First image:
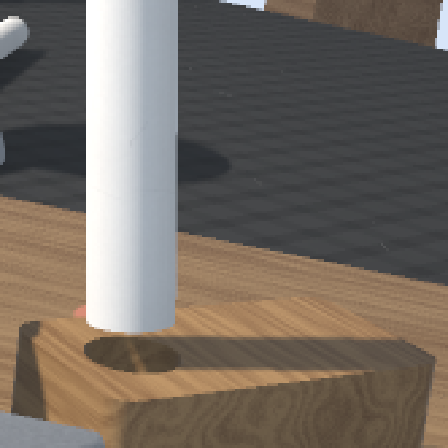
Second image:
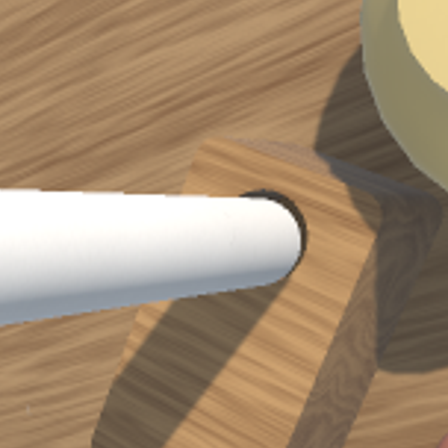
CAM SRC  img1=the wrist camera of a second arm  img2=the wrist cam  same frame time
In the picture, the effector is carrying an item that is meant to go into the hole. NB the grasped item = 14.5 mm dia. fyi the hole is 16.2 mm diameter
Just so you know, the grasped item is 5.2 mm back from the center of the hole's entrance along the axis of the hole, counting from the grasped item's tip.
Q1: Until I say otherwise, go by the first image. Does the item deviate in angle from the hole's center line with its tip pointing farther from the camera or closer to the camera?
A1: closer
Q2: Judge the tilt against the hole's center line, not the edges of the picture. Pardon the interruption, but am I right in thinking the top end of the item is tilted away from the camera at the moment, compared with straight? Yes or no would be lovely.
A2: Yes
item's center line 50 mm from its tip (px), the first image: [132, 12]
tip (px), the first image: [131, 320]
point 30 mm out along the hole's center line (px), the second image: [173, 241]
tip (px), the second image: [256, 242]
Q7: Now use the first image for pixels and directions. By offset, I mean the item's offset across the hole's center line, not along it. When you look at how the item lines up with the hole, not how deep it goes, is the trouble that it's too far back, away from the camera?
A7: Yes
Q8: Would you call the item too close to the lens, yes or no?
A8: No
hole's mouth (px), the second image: [261, 237]
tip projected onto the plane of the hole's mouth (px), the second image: [270, 241]
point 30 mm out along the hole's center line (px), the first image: [153, 175]
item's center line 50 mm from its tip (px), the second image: [134, 249]
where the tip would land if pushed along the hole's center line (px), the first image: [127, 350]
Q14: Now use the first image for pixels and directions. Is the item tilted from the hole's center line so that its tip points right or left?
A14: right
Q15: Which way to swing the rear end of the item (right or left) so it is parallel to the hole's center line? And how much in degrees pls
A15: right, 6 degrees
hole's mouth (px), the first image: [132, 354]
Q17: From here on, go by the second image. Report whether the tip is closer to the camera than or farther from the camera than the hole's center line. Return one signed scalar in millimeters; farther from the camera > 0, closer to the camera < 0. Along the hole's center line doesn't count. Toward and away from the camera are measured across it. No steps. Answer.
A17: -2
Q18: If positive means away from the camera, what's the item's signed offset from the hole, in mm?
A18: -2 mm
